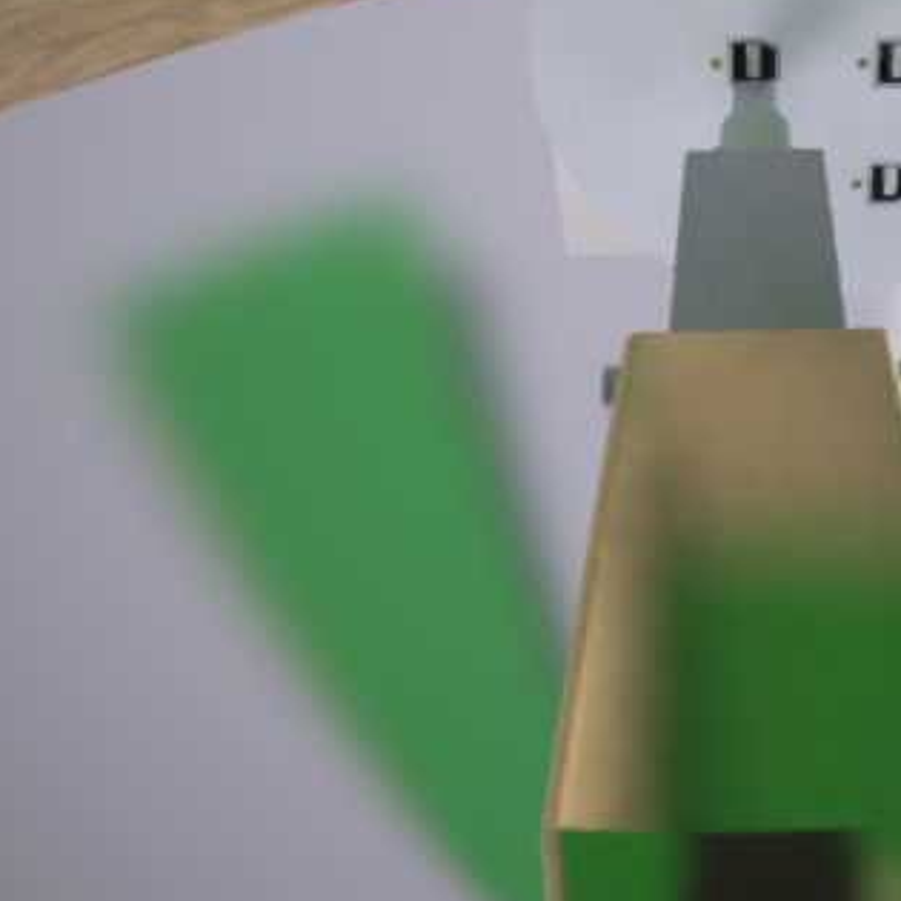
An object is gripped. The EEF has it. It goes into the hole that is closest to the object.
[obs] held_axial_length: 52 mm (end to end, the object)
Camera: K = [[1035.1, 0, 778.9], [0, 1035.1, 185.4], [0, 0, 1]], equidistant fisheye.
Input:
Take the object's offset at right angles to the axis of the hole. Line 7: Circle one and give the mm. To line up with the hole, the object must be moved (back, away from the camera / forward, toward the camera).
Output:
Forward, toward the camera, 5.0 mm
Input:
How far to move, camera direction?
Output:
5.0 mm toward the camera.
